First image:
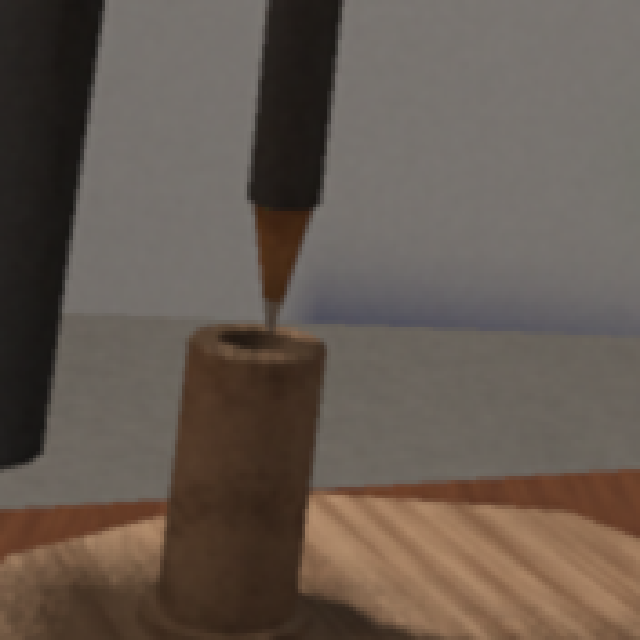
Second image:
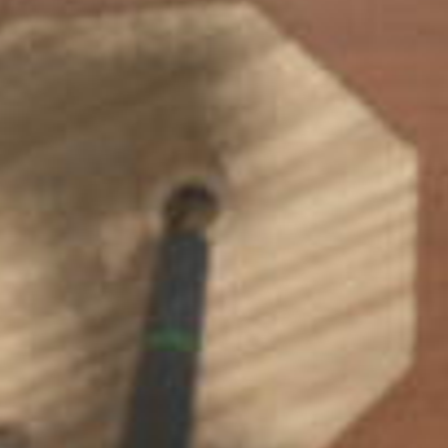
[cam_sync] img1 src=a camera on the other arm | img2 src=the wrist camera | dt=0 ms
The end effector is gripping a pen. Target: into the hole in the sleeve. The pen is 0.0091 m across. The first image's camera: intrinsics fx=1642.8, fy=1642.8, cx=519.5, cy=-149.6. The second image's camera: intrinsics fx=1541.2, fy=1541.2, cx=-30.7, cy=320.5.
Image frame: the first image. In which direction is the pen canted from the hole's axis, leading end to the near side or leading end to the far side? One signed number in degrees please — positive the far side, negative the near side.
8
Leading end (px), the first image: (270, 329)
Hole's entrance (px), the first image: (258, 340)
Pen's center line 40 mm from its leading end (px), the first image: (304, 9)
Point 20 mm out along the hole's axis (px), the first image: (278, 176)
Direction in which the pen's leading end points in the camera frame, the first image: [-0.12, 0.99, 0.08]
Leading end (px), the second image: (189, 219)
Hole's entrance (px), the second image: (190, 210)
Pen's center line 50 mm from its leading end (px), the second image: (173, 327)
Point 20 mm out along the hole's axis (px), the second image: (201, 249)
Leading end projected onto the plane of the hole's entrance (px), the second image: (188, 216)
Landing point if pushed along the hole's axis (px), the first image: (268, 341)
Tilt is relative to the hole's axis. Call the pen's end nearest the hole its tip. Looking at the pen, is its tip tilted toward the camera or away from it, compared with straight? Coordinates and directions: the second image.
away
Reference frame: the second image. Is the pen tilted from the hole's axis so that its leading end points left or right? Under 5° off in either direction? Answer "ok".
Right
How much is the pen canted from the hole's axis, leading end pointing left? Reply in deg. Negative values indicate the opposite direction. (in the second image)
-8
